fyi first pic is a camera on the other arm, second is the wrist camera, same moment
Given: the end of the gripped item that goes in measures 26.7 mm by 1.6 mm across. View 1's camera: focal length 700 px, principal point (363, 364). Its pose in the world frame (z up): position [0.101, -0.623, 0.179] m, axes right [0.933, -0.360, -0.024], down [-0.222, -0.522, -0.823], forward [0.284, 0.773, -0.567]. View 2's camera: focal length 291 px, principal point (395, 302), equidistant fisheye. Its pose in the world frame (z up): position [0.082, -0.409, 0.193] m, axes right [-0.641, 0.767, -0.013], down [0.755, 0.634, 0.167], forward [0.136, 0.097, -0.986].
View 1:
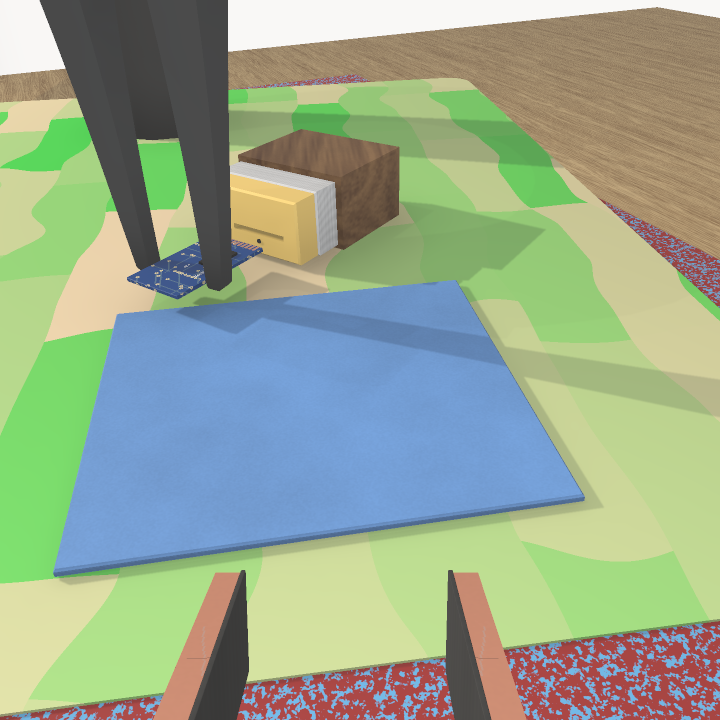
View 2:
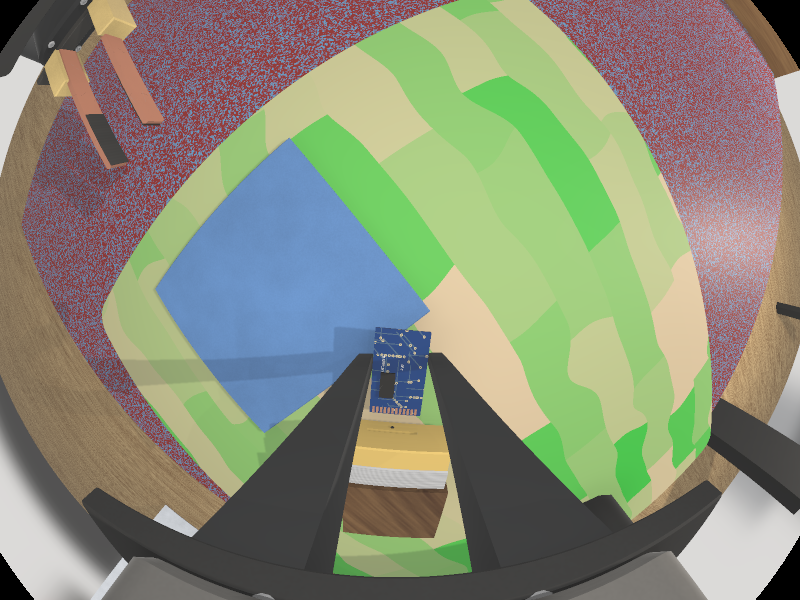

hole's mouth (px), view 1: (258, 232)
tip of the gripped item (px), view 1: (238, 242)
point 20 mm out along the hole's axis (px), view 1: (225, 249)
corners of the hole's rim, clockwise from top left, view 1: (233, 222), (283, 236), (283, 242), (234, 228)
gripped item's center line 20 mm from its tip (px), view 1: (203, 260)
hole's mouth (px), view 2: (392, 431)
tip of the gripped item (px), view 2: (394, 413)
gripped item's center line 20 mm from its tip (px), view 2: (398, 380)
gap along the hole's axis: 12 mm
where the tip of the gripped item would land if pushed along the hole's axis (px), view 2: (392, 431)
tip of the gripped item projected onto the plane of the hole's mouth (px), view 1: (257, 231)

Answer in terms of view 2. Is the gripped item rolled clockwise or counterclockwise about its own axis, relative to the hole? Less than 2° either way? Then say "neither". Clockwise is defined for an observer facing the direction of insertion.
neither

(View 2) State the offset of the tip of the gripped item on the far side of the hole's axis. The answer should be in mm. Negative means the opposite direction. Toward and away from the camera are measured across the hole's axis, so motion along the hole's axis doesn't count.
0

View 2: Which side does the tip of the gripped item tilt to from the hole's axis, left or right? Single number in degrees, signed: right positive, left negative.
0
